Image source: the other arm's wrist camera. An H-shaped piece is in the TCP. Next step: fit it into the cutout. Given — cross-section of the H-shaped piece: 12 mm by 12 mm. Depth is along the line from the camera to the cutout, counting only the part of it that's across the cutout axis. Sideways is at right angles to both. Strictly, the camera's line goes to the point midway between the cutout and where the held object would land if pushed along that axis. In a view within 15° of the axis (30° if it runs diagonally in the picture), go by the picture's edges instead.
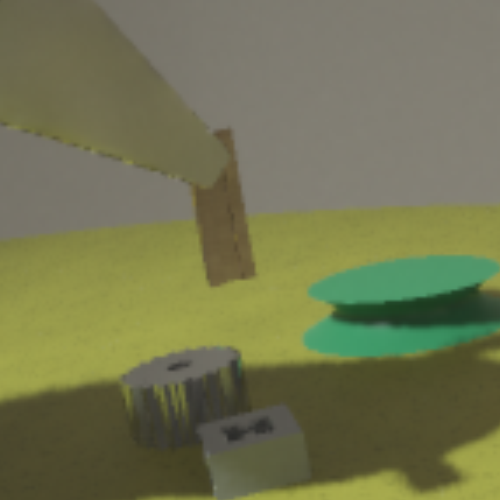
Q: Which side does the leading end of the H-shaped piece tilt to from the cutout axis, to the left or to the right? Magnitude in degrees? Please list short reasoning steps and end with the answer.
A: Leading end at (231, 279)
20 mm back along its center line: (218, 205)
If it were straight, that would be at (219, 205)
The difference has a component of 1.4 px to the left
At about 3.86 px/mm, that's 1.4 / 3.86 = 0.4 mm
Its rear end leans asin(0.4 / 20) = 1° that way, so its leading end points to the right
=> 1° right
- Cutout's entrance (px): (247, 428)
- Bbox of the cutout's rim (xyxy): [223, 416, 272, 440]
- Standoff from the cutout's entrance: 41.6 mm
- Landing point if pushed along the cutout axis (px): (259, 426)
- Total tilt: 3°
